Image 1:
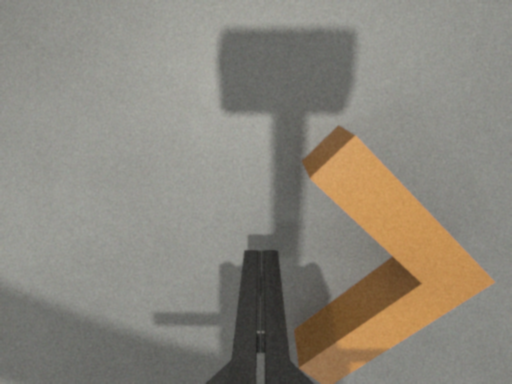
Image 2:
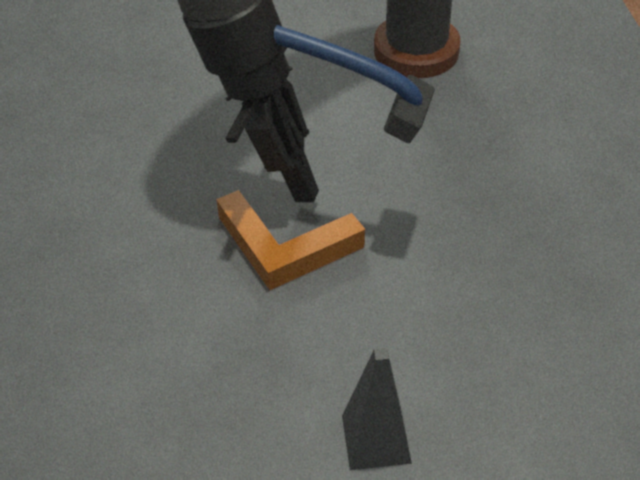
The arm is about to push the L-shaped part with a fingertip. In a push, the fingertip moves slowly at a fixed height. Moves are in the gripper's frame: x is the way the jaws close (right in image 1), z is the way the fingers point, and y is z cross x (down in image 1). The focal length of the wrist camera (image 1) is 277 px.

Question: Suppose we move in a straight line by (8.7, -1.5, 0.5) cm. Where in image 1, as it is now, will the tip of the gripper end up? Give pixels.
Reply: (456, 234)

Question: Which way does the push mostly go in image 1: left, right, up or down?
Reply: right

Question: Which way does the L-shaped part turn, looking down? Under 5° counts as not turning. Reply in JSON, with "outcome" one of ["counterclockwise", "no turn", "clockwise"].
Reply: {"outcome": "clockwise"}
